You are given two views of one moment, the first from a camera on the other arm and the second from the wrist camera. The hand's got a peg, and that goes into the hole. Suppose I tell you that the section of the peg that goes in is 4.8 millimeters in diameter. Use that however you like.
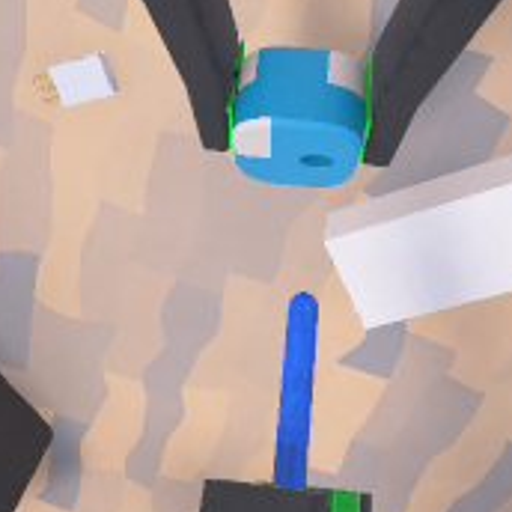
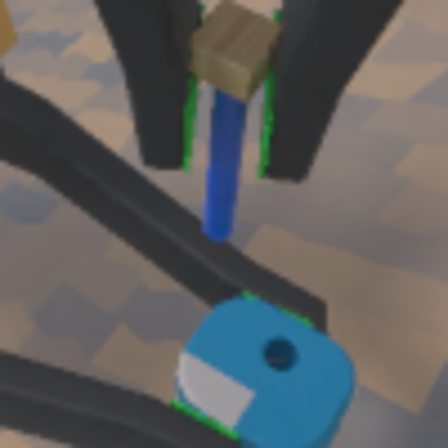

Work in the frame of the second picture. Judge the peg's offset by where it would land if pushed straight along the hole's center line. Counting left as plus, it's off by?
13.8 mm

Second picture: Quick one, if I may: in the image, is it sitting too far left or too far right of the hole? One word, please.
left

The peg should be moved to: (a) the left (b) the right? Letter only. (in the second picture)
b

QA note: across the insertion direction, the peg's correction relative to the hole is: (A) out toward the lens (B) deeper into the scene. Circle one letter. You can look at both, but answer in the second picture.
A

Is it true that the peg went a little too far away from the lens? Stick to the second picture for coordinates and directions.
Yes
